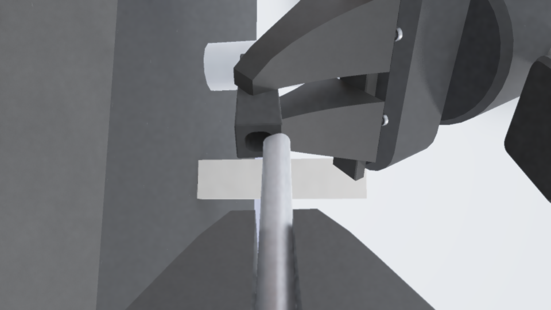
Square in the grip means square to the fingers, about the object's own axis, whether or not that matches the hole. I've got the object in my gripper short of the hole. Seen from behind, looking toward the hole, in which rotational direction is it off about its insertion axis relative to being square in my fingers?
Counter-clockwise

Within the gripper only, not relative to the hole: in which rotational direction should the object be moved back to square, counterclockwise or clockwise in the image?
Clockwise

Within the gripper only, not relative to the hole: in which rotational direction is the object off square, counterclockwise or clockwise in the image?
Counterclockwise

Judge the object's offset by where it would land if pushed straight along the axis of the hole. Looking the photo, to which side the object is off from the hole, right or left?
Right

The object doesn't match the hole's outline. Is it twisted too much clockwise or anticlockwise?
anticlockwise

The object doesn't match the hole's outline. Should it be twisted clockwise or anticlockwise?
clockwise

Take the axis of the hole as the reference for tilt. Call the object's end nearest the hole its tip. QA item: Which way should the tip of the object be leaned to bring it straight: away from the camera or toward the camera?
The tip should be leaned 3° away from the camera.

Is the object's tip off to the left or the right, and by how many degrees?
The right, 3°
